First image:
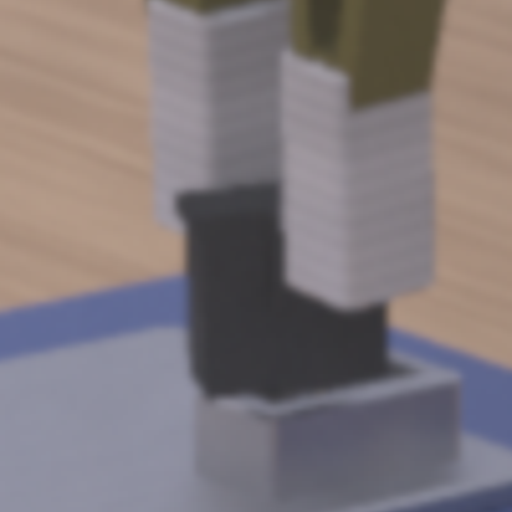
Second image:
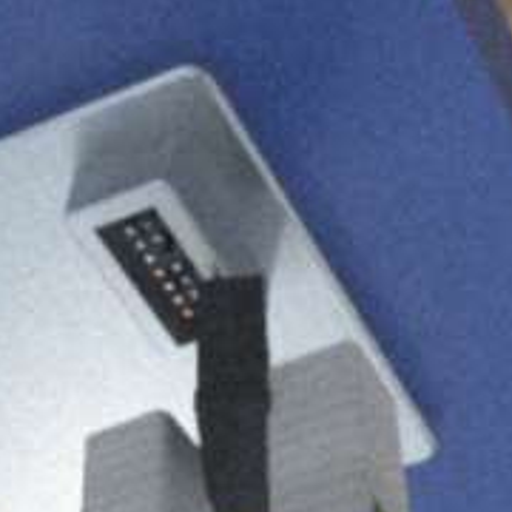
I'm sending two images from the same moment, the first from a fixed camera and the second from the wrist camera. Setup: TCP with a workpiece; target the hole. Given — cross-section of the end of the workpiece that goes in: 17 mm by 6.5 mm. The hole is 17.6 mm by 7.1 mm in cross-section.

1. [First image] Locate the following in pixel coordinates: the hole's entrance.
x=327, y=380
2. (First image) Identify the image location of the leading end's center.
x=288, y=379
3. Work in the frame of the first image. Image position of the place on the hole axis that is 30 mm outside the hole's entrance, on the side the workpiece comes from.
x=325, y=62
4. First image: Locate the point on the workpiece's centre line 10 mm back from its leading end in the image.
x=286, y=275
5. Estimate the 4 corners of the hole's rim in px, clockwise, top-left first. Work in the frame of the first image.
x=227, y=388, x=378, y=354, x=427, y=372, x=274, y=406
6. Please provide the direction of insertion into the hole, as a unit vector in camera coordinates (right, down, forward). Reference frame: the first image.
[0.02, 0.98, 0.19]
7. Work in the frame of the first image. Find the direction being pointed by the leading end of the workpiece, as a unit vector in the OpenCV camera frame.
[0.05, 0.96, 0.28]
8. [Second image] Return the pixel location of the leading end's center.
x=236, y=335
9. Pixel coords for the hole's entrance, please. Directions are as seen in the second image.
x=166, y=279
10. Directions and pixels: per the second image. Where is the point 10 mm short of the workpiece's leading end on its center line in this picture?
x=238, y=407
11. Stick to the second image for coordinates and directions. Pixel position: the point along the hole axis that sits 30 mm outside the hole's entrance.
x=130, y=503
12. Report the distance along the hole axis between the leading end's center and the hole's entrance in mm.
2.5 mm
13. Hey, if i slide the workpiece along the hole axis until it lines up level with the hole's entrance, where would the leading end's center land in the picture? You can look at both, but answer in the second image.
x=238, y=318
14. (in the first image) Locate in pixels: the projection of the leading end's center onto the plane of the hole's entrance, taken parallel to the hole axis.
x=289, y=405
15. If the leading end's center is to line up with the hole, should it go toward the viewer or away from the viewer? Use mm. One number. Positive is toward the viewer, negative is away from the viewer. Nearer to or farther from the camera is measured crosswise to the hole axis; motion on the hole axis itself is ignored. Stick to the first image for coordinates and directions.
-8.0
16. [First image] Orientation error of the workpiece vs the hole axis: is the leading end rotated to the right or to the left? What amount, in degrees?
1 degree right
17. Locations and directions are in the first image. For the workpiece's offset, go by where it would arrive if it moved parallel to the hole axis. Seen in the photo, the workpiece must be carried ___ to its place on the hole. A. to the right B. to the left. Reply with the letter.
A
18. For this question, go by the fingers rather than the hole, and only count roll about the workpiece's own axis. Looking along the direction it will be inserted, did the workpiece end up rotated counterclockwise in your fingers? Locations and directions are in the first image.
No
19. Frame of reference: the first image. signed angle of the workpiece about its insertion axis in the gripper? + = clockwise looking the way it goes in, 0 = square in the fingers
+23°
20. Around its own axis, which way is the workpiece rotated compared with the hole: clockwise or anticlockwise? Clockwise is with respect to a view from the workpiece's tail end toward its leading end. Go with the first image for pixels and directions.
Clockwise
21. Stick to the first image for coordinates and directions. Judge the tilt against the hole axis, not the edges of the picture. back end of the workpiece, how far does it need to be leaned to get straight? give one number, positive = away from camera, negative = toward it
+6°
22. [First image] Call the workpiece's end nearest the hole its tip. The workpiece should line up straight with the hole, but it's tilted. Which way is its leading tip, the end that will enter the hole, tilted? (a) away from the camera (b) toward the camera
a
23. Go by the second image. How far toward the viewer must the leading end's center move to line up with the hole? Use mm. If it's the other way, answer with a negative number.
4.0
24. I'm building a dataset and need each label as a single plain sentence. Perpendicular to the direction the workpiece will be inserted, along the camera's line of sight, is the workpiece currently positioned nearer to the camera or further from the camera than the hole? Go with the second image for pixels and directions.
It is positioned further from the camera.
